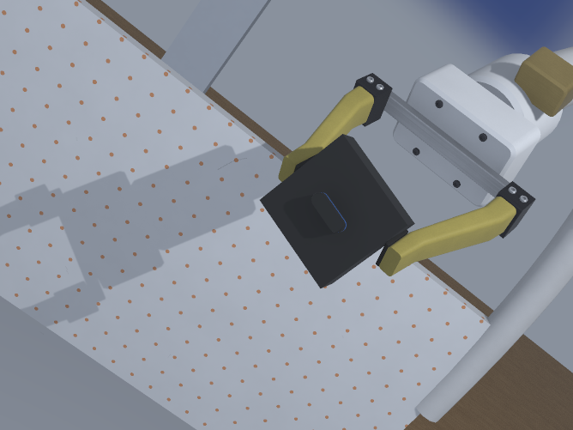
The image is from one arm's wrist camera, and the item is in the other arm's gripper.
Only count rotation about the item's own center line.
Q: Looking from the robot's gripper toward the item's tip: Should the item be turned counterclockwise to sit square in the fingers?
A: No
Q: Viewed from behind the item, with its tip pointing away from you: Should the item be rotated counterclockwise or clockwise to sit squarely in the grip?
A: Clockwise
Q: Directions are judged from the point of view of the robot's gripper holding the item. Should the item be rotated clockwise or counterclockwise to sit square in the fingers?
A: Clockwise
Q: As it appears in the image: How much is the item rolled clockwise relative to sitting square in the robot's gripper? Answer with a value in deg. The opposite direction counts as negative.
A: 16
